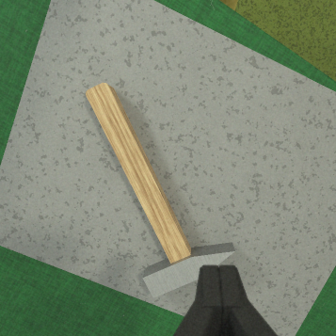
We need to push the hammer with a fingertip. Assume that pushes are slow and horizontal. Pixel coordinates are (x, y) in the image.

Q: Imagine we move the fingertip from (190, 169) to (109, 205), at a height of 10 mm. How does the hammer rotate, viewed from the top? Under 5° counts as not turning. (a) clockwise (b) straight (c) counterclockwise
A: c
